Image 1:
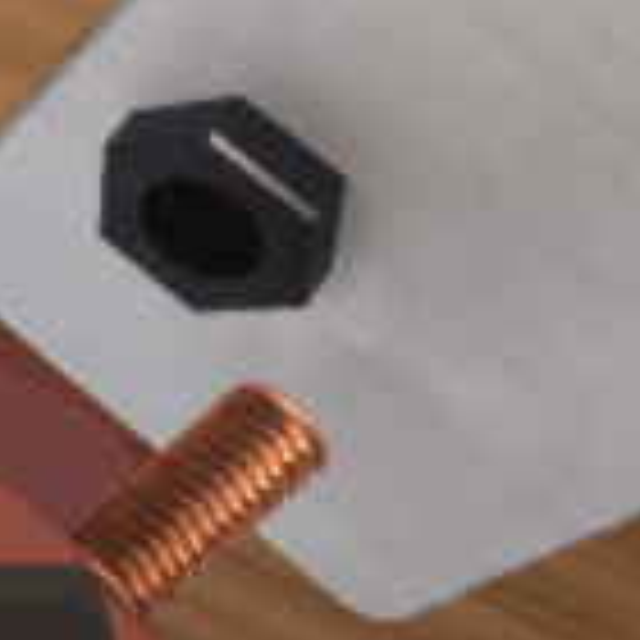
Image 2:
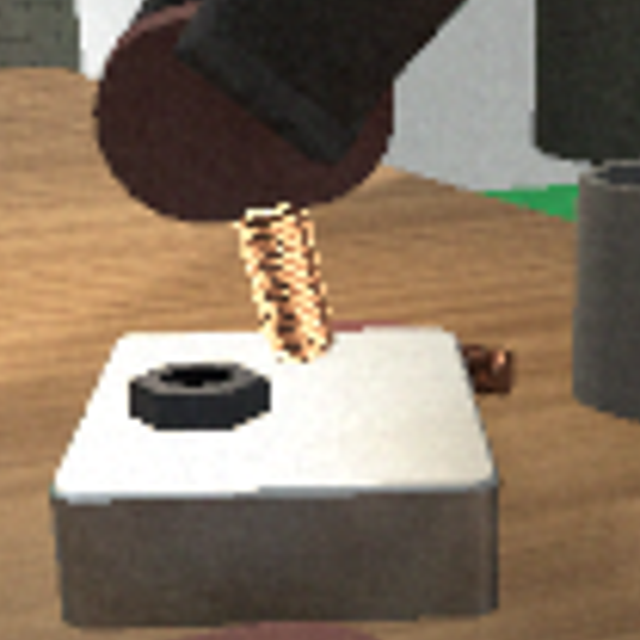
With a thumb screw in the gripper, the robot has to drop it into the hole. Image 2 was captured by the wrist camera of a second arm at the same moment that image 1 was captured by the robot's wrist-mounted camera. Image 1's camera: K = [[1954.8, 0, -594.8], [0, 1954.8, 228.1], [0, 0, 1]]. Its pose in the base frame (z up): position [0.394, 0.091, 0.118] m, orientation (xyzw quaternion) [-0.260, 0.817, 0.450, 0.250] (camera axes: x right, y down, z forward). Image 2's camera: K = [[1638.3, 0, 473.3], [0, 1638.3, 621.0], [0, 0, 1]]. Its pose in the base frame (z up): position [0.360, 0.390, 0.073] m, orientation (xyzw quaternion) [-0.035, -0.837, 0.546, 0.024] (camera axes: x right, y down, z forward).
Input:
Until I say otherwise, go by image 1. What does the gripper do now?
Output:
Tilt the thumb screw's tail end 12° right and 12° towards the camera, pivoting on its tip. Shift the thumb screw 1.14 cm left and 0.77 cm towards the camera. Then slide it straight in.
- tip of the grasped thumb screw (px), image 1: (280, 425)
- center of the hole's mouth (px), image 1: (200, 229)
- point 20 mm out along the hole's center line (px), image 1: (59, 419)
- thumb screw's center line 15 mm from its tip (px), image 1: (125, 560)
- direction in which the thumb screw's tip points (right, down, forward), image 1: [0.78, -0.58, 0.21]
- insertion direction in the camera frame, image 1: [0.64, -0.61, 0.47]
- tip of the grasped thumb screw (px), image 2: (302, 347)
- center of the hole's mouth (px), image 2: (197, 376)
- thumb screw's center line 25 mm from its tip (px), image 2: (254, 143)
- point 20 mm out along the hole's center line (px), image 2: (186, 206)
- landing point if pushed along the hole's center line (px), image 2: (304, 386)
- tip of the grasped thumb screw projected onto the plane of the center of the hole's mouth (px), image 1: (309, 382)
